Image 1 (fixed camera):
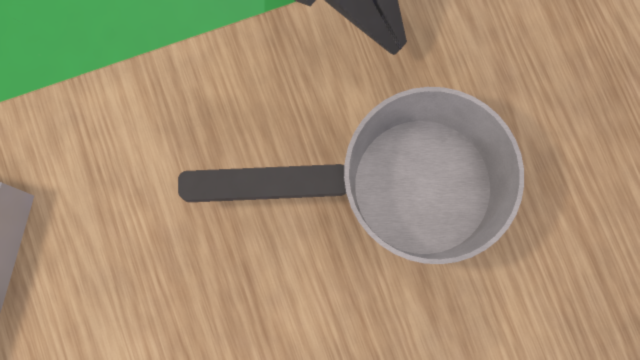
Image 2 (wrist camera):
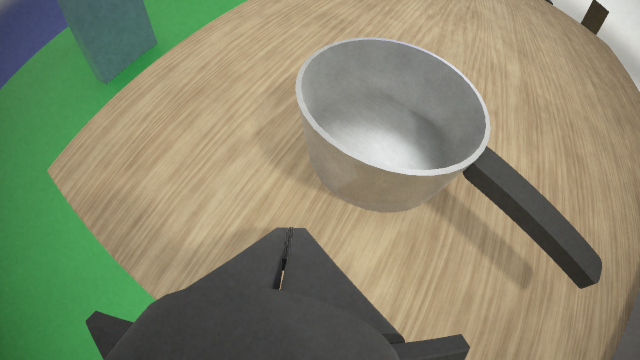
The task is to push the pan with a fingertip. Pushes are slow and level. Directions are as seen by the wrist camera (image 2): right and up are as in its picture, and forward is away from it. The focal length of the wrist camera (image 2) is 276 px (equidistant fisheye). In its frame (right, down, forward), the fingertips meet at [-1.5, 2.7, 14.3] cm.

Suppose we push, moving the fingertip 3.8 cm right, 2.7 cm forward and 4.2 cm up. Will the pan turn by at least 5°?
No.

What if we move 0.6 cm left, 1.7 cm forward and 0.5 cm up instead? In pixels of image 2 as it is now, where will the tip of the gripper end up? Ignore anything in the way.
[283, 218]
